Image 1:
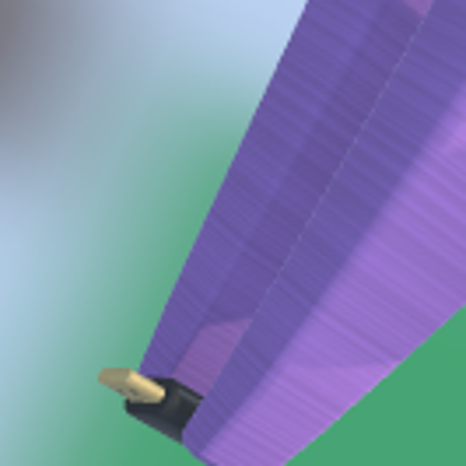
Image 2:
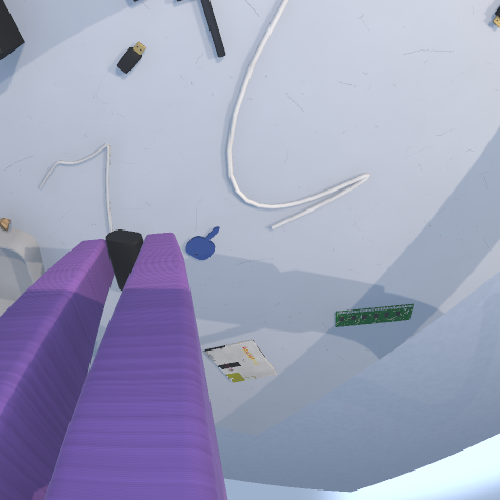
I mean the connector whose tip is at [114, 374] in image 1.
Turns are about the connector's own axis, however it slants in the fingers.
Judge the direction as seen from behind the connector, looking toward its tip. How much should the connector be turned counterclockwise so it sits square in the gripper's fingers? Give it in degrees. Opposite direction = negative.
25.7
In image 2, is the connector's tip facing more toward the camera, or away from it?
away
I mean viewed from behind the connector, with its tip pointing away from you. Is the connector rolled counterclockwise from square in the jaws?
no
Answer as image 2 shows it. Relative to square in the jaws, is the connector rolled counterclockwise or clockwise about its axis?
clockwise
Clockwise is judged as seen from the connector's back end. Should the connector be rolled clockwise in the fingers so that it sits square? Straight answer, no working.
no
